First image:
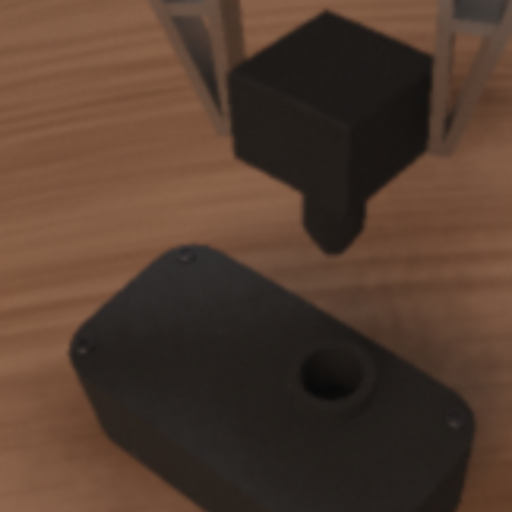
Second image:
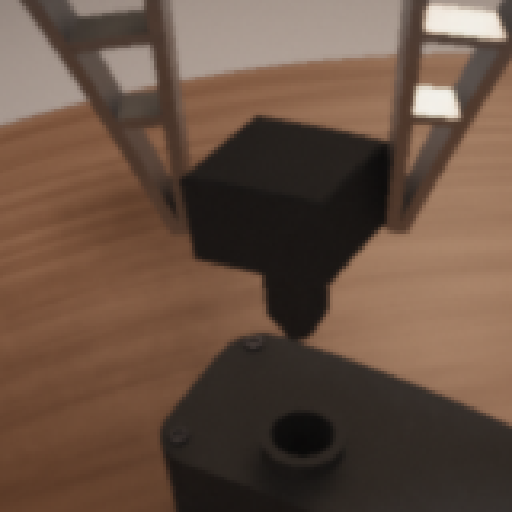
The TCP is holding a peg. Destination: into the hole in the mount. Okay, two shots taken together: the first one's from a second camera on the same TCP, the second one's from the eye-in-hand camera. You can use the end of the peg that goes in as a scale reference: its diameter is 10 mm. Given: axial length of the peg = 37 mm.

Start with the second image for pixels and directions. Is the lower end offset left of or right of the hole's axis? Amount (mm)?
1 mm left
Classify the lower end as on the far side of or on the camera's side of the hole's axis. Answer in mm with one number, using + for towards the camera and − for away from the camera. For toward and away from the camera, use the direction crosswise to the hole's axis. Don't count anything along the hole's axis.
+3
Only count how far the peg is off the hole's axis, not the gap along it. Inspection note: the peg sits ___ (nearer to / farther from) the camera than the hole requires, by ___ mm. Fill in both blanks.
Nearer to, 3 mm
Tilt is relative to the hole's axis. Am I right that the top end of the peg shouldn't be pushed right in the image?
No
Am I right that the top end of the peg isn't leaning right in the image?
Yes
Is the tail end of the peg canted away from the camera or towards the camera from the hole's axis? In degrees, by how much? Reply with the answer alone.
1 deg away
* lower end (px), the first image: (333, 246)
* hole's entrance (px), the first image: (331, 373)
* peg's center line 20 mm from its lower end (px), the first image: (335, 155)
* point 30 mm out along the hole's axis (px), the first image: (325, 266)
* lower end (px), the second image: (299, 332)
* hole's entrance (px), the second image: (302, 433)
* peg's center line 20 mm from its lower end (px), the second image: (292, 243)
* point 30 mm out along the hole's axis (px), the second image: (303, 328)
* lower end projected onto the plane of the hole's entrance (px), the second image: (298, 444)
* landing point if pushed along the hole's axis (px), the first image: (338, 361)
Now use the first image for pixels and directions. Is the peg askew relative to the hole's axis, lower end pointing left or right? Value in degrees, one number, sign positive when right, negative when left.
-2
